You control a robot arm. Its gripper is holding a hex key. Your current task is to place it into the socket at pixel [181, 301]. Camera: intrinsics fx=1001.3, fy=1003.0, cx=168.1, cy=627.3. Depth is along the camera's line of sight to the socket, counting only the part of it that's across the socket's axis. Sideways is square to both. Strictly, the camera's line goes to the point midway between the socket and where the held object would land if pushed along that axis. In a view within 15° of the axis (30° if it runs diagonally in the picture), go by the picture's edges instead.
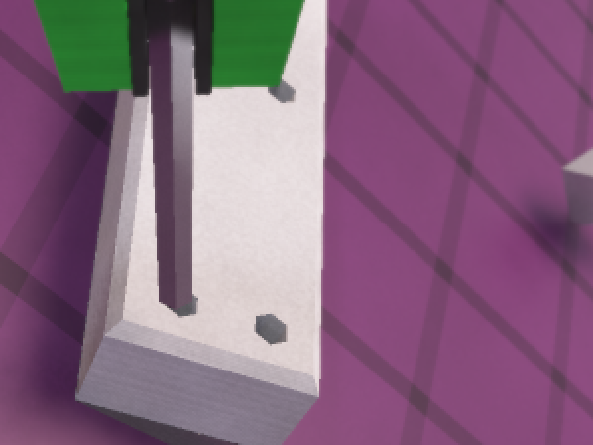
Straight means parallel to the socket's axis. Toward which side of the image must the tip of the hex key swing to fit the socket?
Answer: Left

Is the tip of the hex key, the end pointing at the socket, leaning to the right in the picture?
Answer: Yes

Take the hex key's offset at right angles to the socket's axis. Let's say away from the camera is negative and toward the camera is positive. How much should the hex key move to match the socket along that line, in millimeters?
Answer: -6.2 mm

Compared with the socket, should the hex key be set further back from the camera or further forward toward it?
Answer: Further back

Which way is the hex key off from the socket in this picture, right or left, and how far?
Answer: Left, 1.0 mm

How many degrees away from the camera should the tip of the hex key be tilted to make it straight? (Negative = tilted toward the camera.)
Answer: -8°
